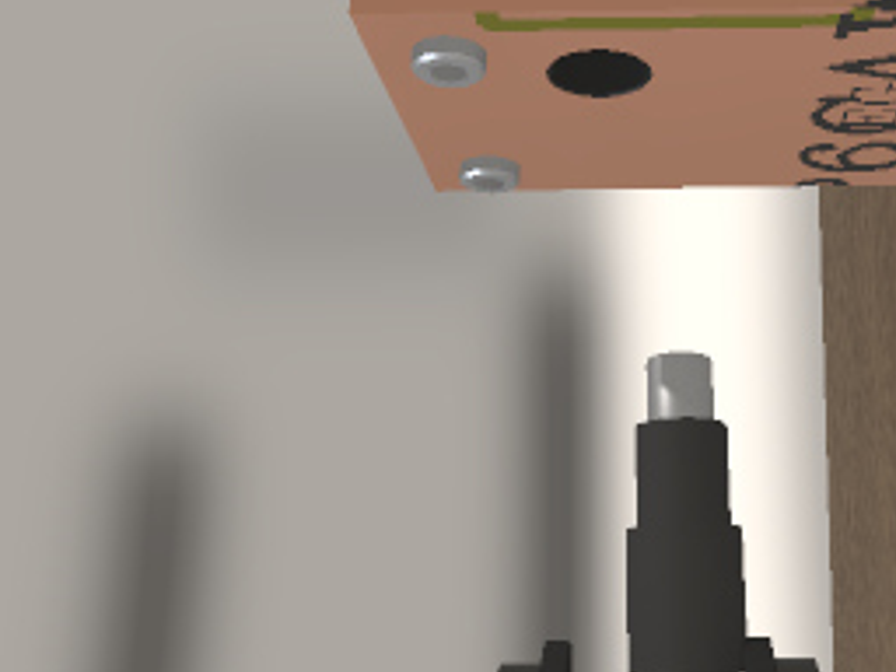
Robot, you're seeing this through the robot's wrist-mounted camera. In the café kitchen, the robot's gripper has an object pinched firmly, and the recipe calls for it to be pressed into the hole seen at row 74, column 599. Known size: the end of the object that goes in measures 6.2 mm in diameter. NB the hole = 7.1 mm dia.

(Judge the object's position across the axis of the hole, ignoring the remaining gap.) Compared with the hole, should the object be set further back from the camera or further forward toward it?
Further forward
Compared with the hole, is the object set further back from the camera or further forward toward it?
Further back
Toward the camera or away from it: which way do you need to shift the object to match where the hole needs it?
Toward
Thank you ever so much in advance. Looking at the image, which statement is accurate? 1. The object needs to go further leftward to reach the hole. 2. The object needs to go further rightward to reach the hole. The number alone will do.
1
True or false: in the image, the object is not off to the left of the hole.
True
